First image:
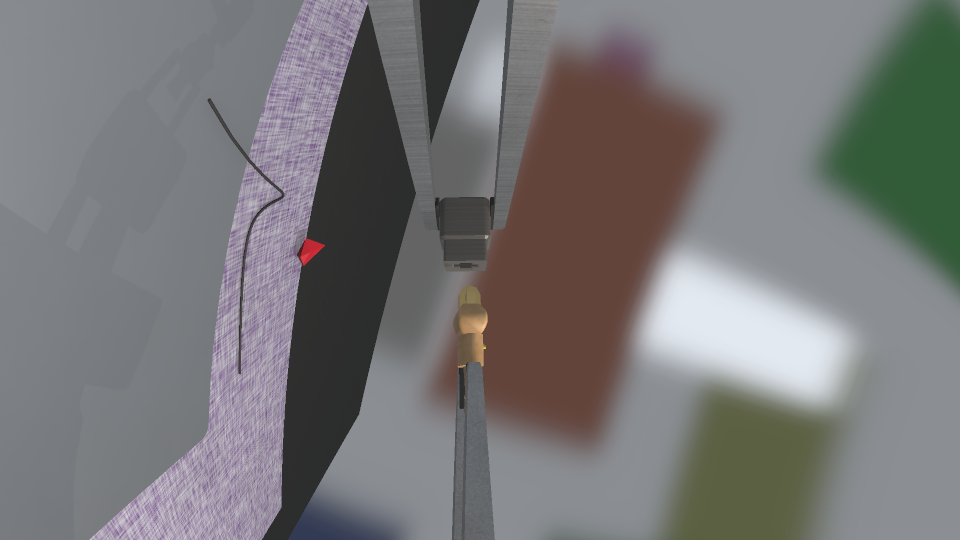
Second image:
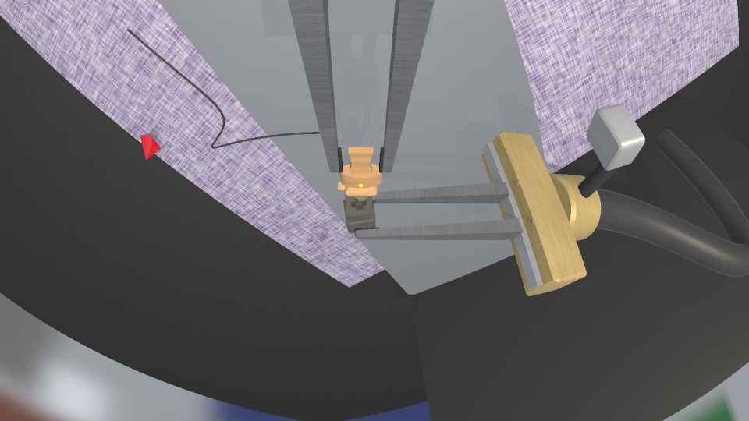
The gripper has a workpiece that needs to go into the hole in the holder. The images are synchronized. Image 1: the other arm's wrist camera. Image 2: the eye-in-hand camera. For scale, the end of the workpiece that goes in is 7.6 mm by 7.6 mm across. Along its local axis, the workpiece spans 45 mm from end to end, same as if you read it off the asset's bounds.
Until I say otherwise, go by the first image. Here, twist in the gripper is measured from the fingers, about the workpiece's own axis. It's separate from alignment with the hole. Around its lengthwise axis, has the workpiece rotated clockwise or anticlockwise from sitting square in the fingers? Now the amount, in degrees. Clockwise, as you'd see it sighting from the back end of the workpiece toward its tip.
0°

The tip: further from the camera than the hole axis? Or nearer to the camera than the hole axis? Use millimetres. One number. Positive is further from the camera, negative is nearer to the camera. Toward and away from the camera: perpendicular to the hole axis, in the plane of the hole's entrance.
-2

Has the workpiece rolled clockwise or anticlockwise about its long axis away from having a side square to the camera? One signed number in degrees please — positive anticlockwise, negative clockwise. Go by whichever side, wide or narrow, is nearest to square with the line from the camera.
-8

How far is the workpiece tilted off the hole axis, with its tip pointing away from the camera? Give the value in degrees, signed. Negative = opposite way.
+2

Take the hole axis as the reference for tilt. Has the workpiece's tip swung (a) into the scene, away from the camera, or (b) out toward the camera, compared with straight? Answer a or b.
a

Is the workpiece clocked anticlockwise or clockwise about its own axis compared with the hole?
clockwise
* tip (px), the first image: (469, 287)
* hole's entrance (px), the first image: (465, 266)
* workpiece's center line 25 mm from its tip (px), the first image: (470, 356)
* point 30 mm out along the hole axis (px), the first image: (466, 348)
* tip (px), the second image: (361, 197)
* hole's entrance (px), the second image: (358, 202)
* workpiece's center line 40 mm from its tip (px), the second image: (360, 156)
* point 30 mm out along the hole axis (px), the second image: (356, 175)
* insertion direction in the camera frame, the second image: [0.00, 0.45, 0.89]
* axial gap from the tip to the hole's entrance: 8 mm
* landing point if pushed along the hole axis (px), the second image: (361, 204)
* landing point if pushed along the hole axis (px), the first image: (469, 265)
